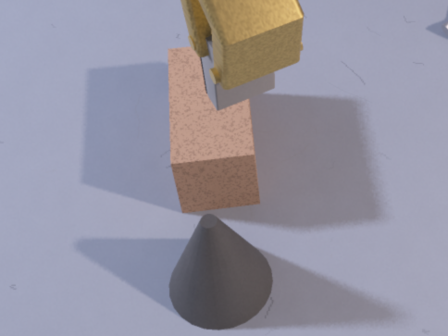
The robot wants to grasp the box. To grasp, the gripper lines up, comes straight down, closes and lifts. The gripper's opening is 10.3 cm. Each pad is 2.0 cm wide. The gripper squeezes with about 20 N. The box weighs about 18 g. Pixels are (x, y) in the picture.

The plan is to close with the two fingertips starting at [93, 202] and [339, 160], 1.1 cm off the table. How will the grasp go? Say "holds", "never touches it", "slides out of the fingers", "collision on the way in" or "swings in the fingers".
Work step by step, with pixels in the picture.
Way in: clear.
The fingers overlap it by 2.2 cm from their tips.
Width at the pads: 3.3 cm
Once gripped, the pads press on it head-on.
Weight: about 18 g
Center of mass: [213, 124], 2.7 cm horizontally from the middle of where it's gripped
The pads can hold that.
Answer: holds
